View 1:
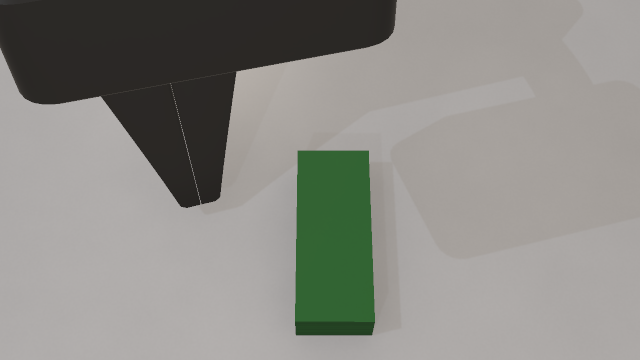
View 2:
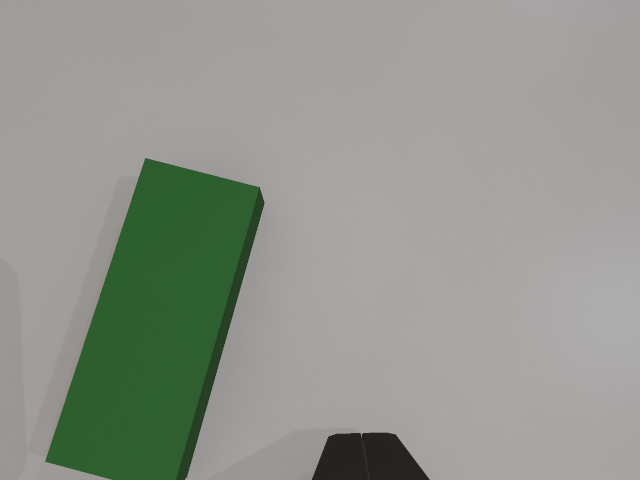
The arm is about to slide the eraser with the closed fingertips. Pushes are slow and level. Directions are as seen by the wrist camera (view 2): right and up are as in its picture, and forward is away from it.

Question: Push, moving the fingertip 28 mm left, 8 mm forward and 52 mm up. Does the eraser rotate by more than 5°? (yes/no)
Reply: yes
